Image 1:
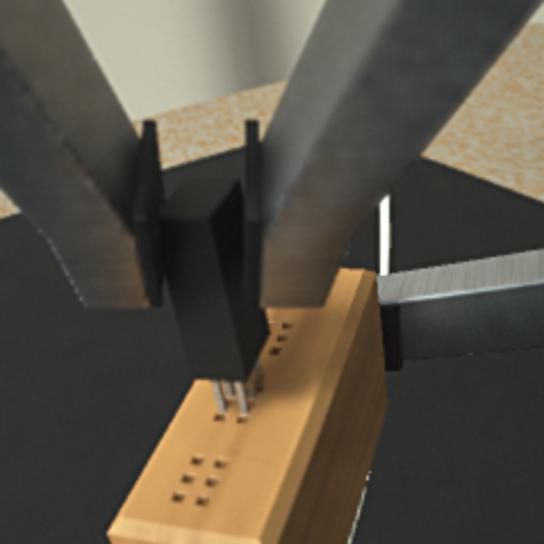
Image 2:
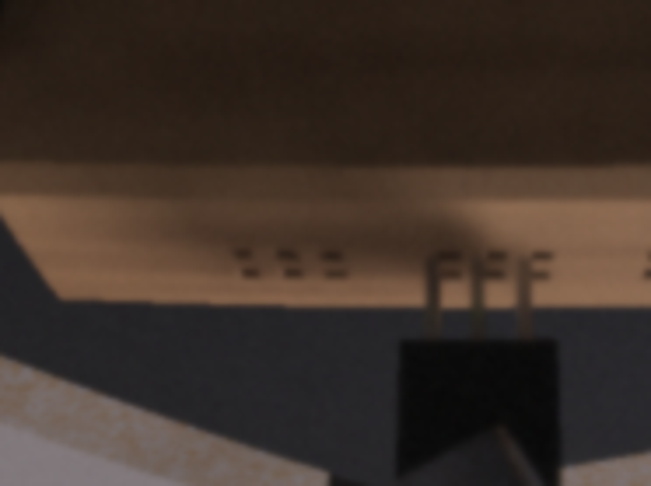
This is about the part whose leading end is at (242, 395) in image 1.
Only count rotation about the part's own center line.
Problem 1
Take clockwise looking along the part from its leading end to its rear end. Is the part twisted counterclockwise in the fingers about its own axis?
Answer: Yes
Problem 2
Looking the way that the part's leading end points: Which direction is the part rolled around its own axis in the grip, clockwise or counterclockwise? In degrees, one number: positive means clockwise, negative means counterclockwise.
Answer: 19
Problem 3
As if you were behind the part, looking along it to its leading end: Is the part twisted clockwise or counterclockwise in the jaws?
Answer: Clockwise
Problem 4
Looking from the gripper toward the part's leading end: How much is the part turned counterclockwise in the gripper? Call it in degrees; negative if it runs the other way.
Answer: -19
